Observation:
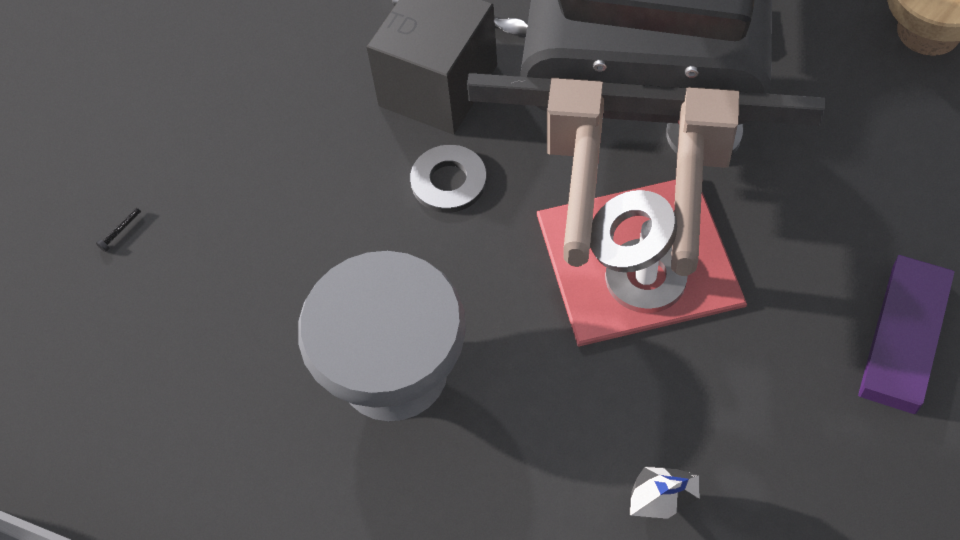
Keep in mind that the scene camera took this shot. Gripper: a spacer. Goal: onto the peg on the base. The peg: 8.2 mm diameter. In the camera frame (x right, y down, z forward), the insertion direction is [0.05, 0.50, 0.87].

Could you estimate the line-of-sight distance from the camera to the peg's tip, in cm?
45.3 cm

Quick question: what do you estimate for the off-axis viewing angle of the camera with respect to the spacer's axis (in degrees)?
38°

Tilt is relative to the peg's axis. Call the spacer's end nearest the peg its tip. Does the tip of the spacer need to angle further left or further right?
Further left

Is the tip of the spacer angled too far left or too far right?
Too far right

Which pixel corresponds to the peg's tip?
(652, 226)

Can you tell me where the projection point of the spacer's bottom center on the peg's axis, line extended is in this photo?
(655, 207)

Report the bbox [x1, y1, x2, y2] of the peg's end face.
[646, 220, 659, 231]

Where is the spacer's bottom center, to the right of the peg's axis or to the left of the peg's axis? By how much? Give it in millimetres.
Left, 6.2 mm

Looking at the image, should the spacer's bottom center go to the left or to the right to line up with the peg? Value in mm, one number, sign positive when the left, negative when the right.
-6.2

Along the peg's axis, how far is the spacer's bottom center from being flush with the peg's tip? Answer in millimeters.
12.6 mm

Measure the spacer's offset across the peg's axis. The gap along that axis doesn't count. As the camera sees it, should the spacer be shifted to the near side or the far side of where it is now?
the far side

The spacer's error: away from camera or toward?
Toward the camera.

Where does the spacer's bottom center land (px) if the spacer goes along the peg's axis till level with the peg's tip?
(632, 252)

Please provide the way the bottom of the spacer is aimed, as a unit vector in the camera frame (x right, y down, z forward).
[0.41, 0.51, 0.75]

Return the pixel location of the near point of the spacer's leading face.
(629, 272)
